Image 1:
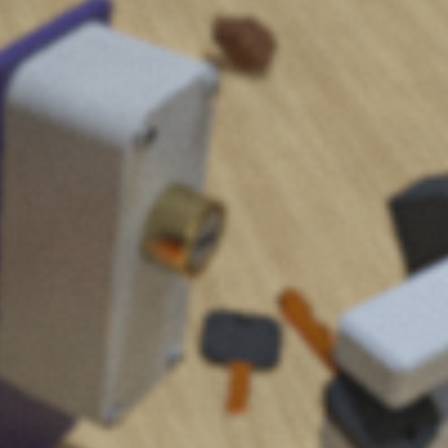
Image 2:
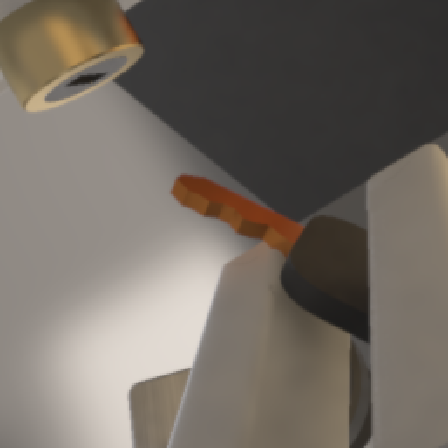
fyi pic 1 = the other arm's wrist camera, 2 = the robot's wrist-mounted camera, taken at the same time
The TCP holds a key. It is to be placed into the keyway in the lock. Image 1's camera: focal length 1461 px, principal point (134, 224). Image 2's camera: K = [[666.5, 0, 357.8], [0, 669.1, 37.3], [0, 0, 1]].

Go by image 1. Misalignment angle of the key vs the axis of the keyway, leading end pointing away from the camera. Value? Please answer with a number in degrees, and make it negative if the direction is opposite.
-21
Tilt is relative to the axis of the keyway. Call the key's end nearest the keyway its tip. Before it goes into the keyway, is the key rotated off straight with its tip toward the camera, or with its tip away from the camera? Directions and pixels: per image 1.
It's rotated with its tip toward the camera.
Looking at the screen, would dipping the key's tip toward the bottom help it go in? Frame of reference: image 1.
Yes
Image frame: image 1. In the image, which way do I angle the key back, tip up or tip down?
Tip down
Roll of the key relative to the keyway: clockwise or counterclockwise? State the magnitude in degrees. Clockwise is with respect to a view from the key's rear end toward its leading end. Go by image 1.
Unclear from this view: probably between 20 deg clockwise and 10 deg counterclockwise. I'd look again from closer, or from another side.
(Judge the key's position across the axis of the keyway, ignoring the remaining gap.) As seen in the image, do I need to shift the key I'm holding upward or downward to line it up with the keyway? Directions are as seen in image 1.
upward
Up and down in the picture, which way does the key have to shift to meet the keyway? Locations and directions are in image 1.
Up
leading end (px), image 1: (281, 290)
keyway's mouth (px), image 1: (206, 240)
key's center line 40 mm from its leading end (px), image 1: (398, 428)
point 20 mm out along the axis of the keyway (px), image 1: (282, 273)
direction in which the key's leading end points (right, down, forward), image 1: [-0.64, -0.76, 0.05]
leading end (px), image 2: (176, 183)
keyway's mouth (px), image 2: (87, 79)
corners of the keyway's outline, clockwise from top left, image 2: (62, 86), (80, 75), (109, 72), (93, 83)
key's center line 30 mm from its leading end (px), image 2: (346, 269)
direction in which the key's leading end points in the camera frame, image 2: [-0.90, -0.42, 0.11]
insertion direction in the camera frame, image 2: [-0.53, -0.85, 0.08]
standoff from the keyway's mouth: 21.3 mm
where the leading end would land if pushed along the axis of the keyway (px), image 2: (109, 68)
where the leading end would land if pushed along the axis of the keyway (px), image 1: (199, 255)
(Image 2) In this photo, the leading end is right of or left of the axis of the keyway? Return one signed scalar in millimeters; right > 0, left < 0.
3.7
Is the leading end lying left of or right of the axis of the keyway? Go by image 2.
right
